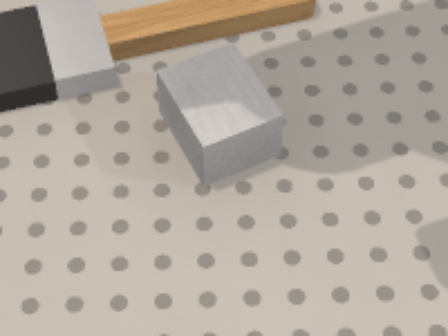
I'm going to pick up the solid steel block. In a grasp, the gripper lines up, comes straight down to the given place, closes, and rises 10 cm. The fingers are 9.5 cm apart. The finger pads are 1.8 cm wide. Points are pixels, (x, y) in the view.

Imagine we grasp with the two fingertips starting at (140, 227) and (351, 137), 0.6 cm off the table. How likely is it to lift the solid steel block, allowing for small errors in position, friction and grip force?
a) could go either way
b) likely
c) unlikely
a
